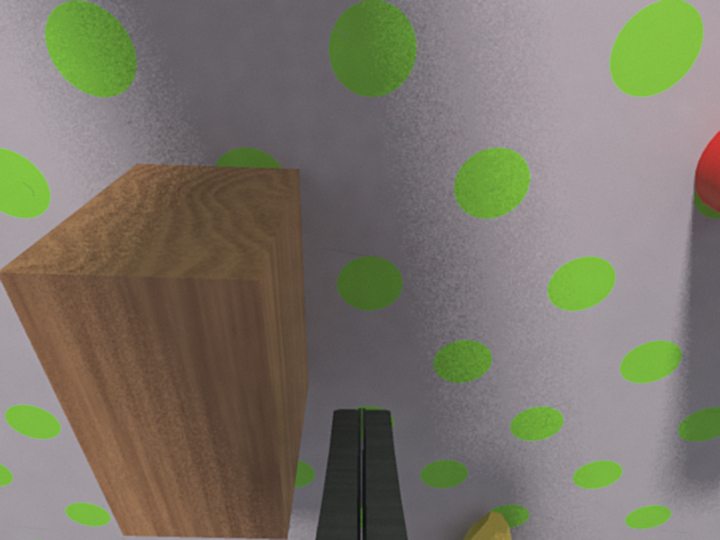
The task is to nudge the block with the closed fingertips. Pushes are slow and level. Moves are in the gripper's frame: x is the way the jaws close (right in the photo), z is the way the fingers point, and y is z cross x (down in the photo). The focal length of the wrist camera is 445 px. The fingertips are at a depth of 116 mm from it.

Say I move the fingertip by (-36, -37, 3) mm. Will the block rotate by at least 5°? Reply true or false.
true

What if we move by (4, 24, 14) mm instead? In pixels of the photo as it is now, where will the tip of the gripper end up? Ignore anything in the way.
(374, 424)

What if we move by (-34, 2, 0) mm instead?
(232, 420)

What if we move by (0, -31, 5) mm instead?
(362, 312)

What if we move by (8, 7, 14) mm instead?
(389, 391)

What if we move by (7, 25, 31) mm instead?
(382, 384)

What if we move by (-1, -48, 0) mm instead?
(356, 264)

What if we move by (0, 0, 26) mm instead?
(362, 342)
